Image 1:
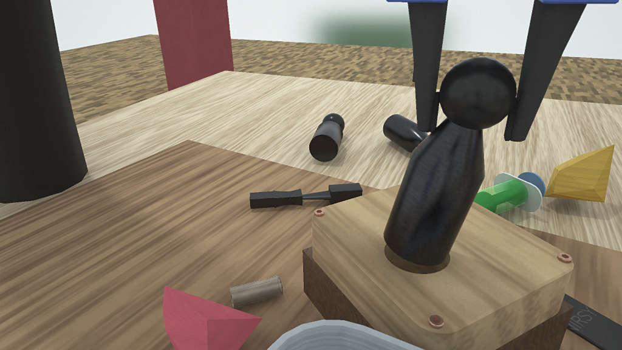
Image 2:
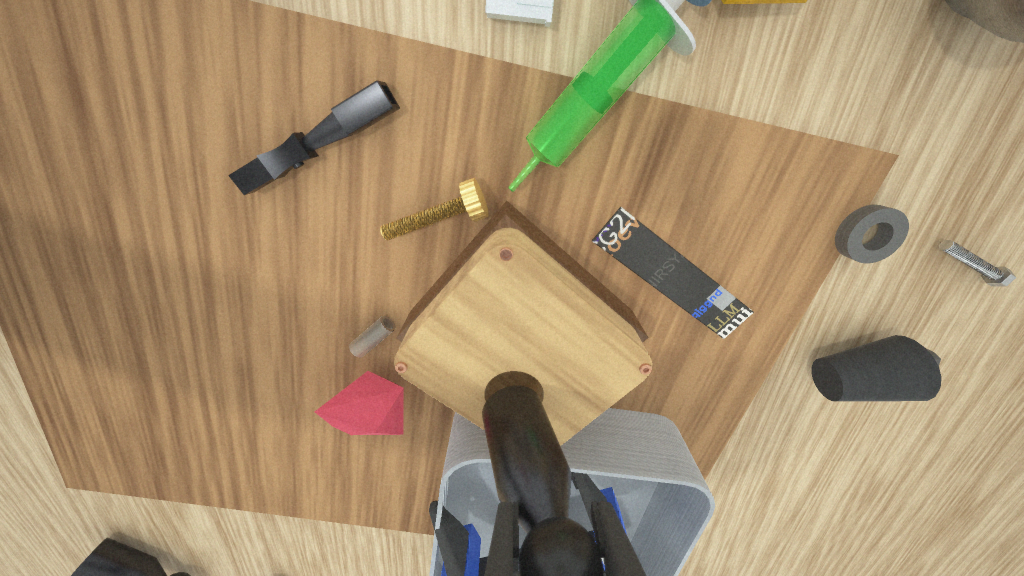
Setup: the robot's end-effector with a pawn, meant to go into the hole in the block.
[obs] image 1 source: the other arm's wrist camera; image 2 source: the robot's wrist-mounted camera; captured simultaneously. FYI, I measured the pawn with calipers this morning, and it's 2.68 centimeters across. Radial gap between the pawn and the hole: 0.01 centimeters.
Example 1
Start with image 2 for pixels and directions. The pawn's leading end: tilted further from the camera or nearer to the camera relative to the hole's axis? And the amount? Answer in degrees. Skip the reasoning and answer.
1° further
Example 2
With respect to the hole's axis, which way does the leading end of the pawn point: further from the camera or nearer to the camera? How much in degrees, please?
1° further
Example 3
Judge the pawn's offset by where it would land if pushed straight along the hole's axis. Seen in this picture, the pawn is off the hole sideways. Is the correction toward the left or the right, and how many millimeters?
Toward the right, 1.0 mm
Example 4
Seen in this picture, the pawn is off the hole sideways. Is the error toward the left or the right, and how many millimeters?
Toward the left, 1.0 mm
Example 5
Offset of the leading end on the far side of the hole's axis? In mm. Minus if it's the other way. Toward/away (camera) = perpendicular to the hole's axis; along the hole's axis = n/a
2.6
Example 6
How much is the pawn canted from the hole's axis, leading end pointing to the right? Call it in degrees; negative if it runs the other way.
-13
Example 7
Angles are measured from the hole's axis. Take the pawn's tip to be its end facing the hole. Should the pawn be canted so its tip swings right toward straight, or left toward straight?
Right
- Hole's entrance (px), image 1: (416, 252)
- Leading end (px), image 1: (414, 243)
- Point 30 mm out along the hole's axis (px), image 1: (424, 190)
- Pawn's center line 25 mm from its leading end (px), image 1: (435, 193)
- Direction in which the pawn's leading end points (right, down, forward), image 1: [-0.20, 0.85, 0.48]
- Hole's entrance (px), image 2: (514, 395)
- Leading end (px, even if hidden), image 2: (511, 409)
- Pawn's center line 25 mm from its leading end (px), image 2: (525, 454)
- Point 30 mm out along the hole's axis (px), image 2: (514, 449)
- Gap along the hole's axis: 6.2 mm
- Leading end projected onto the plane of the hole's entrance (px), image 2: (511, 399)
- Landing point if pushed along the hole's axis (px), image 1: (413, 256)
